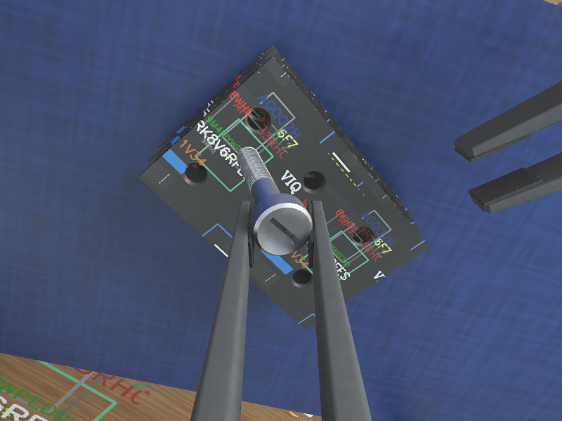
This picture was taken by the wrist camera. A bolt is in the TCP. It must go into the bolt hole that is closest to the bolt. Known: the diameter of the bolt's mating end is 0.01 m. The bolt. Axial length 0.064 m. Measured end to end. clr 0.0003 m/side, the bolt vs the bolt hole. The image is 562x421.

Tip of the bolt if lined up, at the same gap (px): [255, 146]
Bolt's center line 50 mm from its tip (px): [273, 210]
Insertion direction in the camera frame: [-0.01, -0.46, 0.89]
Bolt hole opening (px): [257, 120]
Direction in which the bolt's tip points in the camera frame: [-0.24, -0.46, 0.86]
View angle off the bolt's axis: 23°
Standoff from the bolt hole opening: 37 mm

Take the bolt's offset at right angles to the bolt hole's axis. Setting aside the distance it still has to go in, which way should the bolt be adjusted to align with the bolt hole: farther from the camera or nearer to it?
Nearer
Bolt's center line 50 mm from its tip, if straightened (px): [239, 211]

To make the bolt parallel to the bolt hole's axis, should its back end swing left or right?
Left

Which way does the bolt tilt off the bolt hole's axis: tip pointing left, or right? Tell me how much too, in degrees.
Left, 13°

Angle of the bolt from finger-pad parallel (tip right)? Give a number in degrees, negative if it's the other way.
-14
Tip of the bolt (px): [247, 157]
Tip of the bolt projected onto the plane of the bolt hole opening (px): [251, 130]
